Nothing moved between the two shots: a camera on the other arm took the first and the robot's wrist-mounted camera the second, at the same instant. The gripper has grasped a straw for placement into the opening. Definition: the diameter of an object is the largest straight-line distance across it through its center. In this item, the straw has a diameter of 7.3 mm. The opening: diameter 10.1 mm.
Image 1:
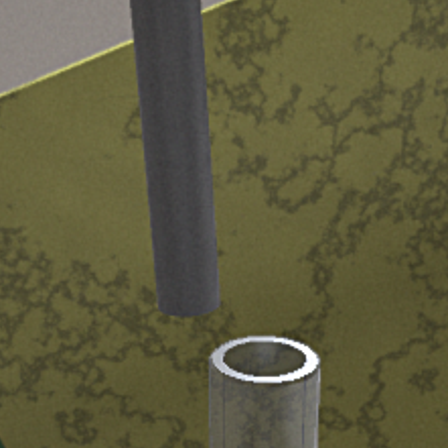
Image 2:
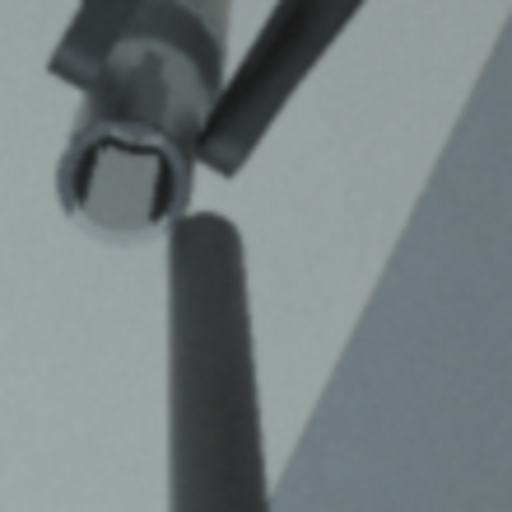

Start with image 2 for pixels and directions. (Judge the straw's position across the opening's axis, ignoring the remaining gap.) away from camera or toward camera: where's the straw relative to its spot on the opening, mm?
away from camera, 2.6 mm
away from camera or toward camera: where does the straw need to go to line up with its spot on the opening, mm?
toward camera, 2.6 mm
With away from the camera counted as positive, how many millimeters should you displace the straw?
-2.6 mm
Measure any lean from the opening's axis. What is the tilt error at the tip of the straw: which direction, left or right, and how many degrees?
Left, 3°
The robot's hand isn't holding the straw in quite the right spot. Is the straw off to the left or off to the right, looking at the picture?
It's off to the right.
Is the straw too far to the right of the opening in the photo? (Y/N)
Y
